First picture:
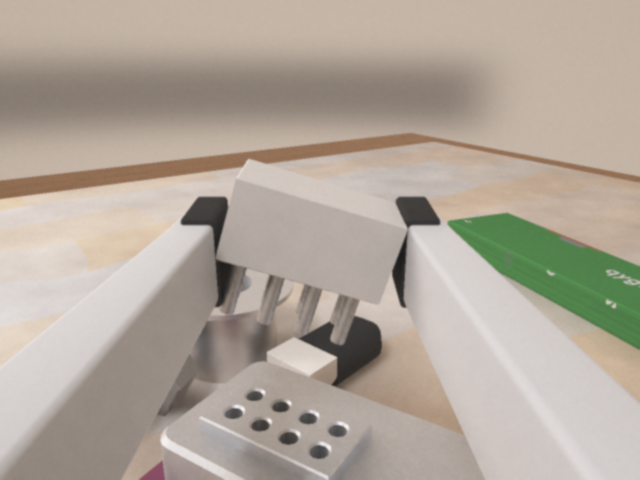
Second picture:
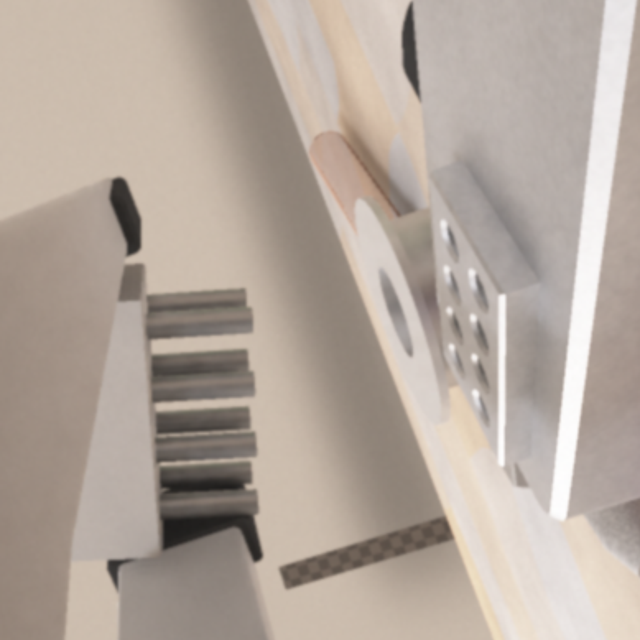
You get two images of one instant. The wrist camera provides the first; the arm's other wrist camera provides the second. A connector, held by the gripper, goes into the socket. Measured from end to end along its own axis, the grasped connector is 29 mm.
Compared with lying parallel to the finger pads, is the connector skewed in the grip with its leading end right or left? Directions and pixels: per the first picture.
left
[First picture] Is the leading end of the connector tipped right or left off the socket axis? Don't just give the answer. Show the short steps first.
Leading end at (283, 316)
20 mm back along its center line: (310, 232)
If it were straight, that would be at (282, 228)
The difference has a component of 27.9 px right
At about 4.92 px/mm, that's 27.9 / 4.92 = 5.7 mm
Its rear end leans asin(5.7 / 20) = 17° that way, so its leading end points left
So: left
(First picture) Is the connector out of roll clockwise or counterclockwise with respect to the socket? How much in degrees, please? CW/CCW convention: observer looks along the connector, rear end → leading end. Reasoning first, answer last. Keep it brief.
Across its leading end, its midline runs from (224, 300) to (342, 332)
Matched to the socket, that would run from (237, 289) to (334, 346)
So it's rolled about 32° counterclockwise
So: counterclockwise, 32°
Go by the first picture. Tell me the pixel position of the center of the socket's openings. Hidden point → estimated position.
(284, 420)
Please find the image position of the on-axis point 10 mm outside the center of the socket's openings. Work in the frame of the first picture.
(284, 384)
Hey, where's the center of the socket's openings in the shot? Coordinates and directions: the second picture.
(466, 330)
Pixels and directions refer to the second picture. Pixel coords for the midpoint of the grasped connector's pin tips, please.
(251, 401)
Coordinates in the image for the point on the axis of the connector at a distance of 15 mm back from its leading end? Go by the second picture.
(132, 408)
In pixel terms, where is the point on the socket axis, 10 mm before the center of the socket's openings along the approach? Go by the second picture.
(386, 357)
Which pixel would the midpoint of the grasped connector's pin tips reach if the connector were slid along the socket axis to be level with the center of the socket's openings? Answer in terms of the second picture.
(466, 329)
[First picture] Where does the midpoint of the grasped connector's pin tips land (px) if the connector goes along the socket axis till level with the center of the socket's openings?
(285, 420)
